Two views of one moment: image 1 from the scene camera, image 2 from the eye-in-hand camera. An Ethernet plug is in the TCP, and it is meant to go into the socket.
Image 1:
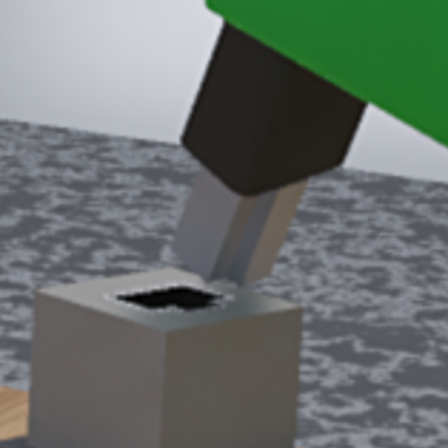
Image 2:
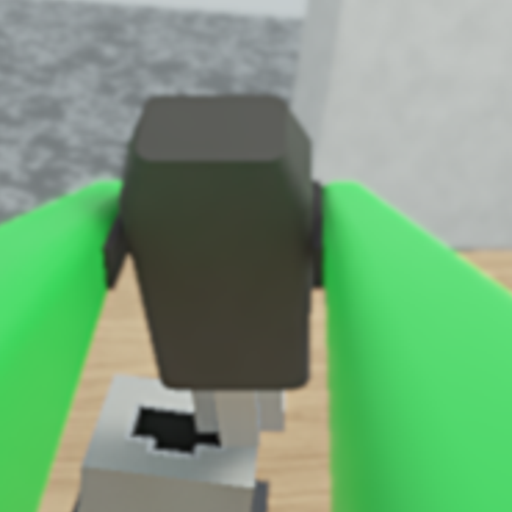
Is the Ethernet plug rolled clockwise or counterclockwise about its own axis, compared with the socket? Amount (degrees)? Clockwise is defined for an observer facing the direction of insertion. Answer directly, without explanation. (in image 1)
3 degrees counterclockwise
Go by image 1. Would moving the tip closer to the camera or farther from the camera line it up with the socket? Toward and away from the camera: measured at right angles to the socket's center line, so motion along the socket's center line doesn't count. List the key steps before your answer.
Image 1: tip at (222, 255), socket at (168, 297)
Image 2: tip at (242, 410), socket at (179, 426)
Let g be the gap along the axis, d the offset away from image 1's camera, and s the offset to the right in image 1
s ≈ 5.8 mm
In image 1 it looks 5.3 mm out along the axis: 0.97 g + 0.23 d = 5.3
In image 2 it looks 8.3 mm across the axis (right is positive): 0.77 d + 0.64 s = 8.3
Solving: g = 4.1 mm, d = 6.0 mm
Answer: closer
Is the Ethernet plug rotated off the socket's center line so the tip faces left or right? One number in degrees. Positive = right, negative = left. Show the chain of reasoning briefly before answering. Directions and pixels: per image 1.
Tip at (222, 255)
20 mm back along its center line: (275, 119)
If it were straight, that would be at (231, 85)
The difference has a component of 43.8 px right
At about 8.83 px/mm, that's 43.8 / 8.83 = 5.0 mm
Its top leans asin(5.0 / 20) = 14° that way, so its tip points left
Answer: -14
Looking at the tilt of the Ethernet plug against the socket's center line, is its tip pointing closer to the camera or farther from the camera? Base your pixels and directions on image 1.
farther
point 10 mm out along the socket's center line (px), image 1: (173, 211)
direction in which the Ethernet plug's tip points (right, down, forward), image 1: [-0.26, 0.84, 0.47]
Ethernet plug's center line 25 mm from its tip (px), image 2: (231, 305)
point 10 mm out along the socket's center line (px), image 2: (186, 364)
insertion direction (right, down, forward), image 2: [-0.14, 0.92, 0.37]
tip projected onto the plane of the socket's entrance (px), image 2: (239, 434)
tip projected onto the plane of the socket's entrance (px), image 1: (220, 289)
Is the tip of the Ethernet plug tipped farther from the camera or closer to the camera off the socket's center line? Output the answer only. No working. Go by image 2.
farther
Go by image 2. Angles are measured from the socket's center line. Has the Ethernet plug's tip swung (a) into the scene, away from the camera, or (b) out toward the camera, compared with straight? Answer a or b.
a
